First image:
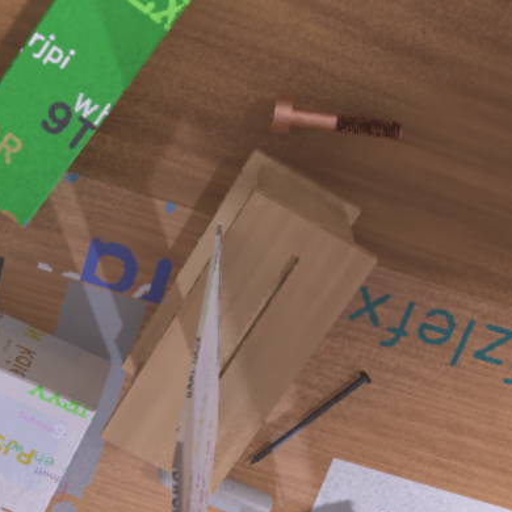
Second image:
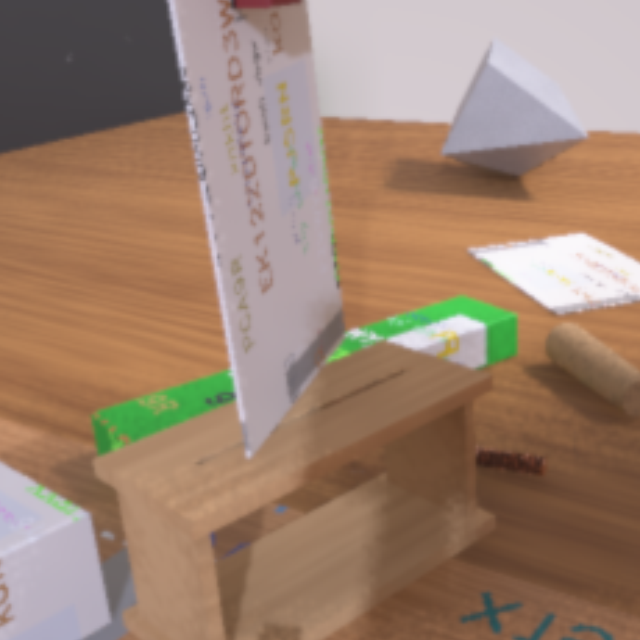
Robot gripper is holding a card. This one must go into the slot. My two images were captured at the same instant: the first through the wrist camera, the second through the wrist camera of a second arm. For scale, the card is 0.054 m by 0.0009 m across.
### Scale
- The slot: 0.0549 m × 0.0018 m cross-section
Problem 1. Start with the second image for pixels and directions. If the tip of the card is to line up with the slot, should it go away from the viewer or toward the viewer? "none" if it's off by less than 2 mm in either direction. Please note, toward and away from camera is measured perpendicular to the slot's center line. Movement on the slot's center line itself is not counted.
Toward
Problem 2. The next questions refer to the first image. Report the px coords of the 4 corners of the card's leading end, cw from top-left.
(218, 227), (222, 227), (217, 418), (214, 418)
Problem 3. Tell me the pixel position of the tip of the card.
(218, 327)
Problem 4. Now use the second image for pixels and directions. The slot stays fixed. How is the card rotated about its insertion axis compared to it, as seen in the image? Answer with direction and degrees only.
counterclockwise 29 degrees
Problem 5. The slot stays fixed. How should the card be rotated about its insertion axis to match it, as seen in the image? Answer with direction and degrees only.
clockwise 29 degrees
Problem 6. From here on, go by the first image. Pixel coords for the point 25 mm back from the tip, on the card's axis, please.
(209, 386)
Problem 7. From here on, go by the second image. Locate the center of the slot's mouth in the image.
(311, 411)
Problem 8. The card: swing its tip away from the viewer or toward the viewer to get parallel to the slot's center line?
Toward
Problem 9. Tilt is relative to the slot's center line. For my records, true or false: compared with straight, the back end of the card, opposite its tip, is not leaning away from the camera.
True
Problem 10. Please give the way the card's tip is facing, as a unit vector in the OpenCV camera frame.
[0.10, 0.91, 0.41]
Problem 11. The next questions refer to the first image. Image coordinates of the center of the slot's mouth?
(235, 348)
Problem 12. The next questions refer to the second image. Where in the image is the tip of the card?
(302, 391)
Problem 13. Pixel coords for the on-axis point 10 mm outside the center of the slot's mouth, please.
(307, 365)
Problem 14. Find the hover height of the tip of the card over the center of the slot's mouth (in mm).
1 mm
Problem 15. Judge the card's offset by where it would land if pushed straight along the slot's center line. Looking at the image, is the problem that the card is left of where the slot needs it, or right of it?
It's left of it.
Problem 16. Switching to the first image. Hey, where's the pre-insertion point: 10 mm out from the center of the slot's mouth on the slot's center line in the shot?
(234, 369)
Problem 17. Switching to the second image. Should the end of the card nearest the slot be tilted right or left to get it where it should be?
left
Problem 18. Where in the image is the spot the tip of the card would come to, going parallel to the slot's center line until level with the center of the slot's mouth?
(302, 397)
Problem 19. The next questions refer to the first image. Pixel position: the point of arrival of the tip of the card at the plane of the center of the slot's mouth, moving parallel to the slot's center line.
(218, 324)
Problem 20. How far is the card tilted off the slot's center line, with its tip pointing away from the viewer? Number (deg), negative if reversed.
-2
